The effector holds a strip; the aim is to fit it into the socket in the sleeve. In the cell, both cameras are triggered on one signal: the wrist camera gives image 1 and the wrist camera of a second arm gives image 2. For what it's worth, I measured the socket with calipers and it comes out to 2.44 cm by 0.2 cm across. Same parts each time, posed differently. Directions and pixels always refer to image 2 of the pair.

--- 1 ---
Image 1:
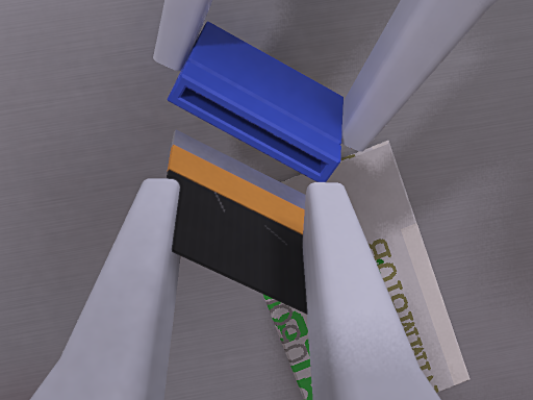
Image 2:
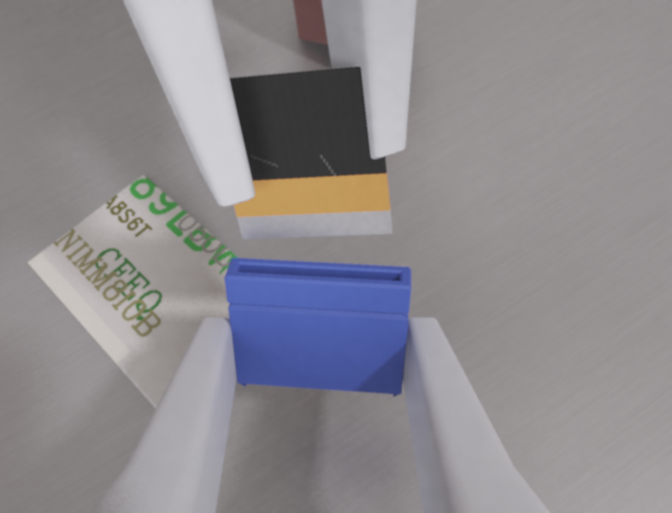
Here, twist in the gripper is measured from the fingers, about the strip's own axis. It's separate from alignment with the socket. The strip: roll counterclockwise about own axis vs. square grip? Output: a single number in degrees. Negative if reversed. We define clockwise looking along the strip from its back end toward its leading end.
-30

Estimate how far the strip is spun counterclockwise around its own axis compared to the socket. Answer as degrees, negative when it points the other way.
-3

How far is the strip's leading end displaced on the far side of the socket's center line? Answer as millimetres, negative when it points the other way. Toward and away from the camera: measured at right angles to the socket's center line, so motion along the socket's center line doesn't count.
+3.9
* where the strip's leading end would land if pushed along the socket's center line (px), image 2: [316, 255]

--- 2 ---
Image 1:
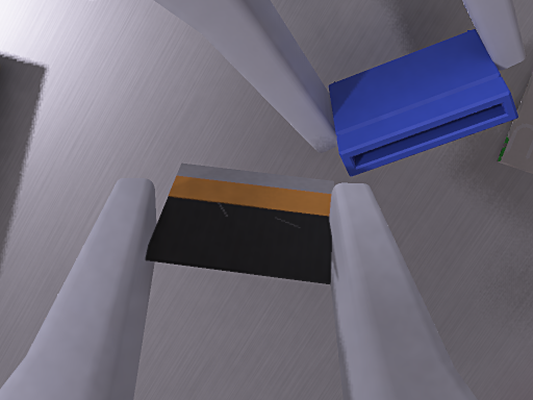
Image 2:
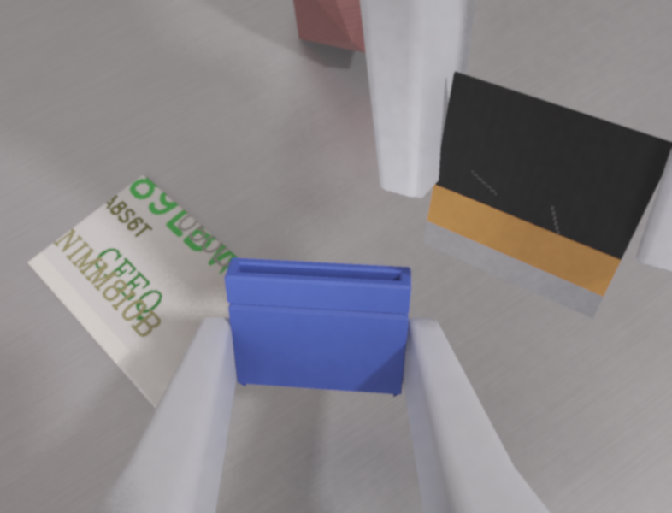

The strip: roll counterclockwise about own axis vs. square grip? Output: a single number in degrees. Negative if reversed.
-3

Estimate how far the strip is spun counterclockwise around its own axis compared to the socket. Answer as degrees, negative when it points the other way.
-28

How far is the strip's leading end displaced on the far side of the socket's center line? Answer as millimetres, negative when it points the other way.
-8.0
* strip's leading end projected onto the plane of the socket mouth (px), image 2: [495, 322]

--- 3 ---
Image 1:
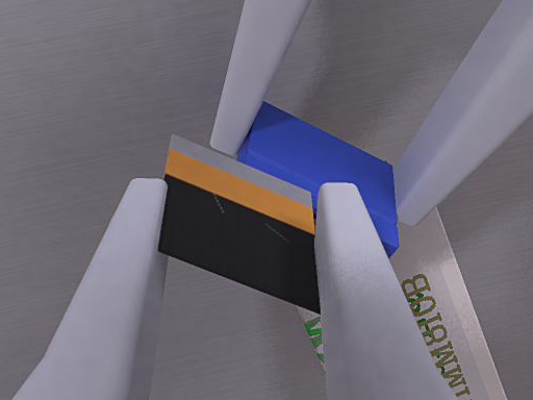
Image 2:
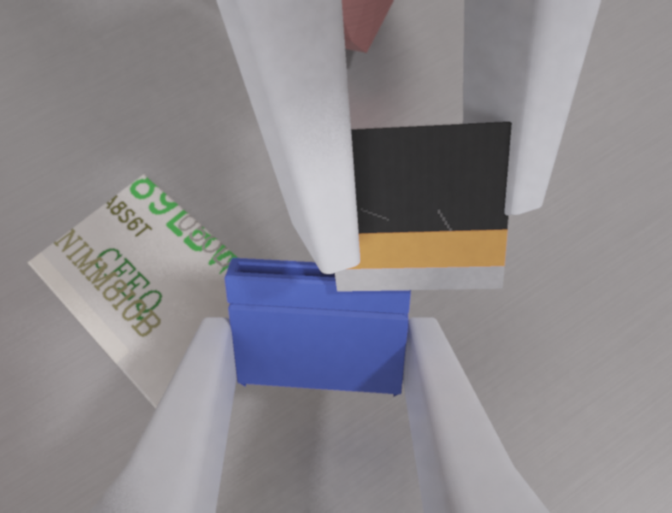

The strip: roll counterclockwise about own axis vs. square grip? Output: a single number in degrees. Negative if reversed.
-26

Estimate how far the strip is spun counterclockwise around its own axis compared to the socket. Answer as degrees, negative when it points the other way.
0

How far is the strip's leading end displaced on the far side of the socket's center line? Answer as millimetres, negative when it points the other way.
-4.6
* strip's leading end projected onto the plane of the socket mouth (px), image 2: [417, 294]

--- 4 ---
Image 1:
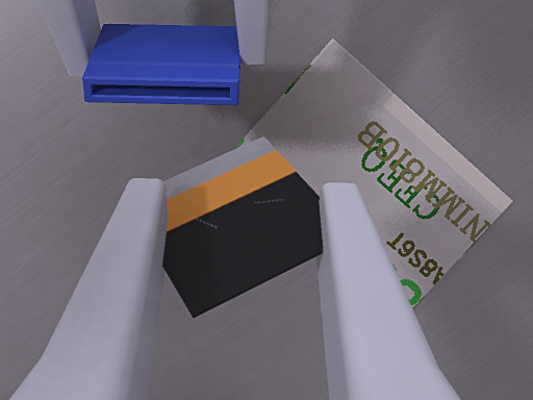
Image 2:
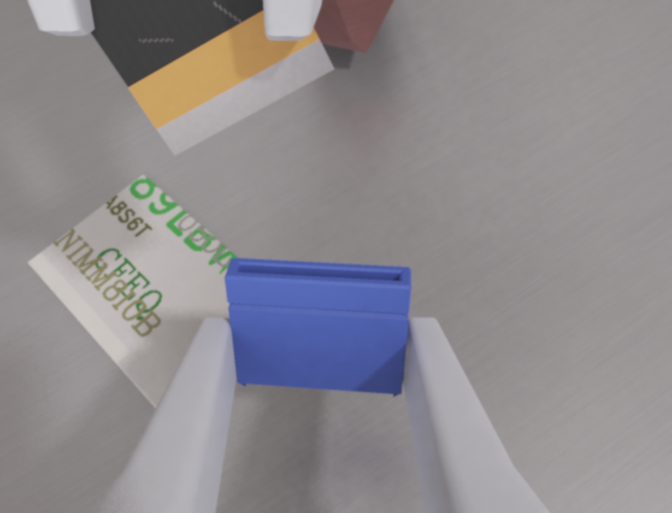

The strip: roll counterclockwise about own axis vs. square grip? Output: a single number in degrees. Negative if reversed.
+12

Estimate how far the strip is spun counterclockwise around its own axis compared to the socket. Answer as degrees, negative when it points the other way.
+12

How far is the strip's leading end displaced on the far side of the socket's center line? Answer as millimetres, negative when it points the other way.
-0.2
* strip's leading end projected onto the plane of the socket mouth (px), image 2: [264, 274]
